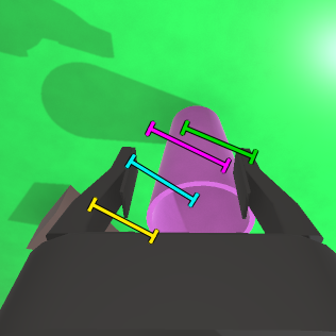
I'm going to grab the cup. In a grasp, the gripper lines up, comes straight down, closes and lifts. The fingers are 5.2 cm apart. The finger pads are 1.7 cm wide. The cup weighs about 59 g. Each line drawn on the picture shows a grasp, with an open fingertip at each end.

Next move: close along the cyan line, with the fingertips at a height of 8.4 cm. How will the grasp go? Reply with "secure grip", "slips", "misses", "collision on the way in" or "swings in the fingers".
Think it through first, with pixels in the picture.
Open fingertips: (130, 161) and (193, 199)
Way in: clear.
The fingers overlap it by 1.8 cm from their tips.
Width at the pads: 0.6 cm
Once gripped, the pads press on it about 5° from head-on.
Weight: about 59 g
Center of mass: (197, 162), 3.0 cm horizontally from the middle of where it's gripped
The pads can hold that.
Answer: secure grip
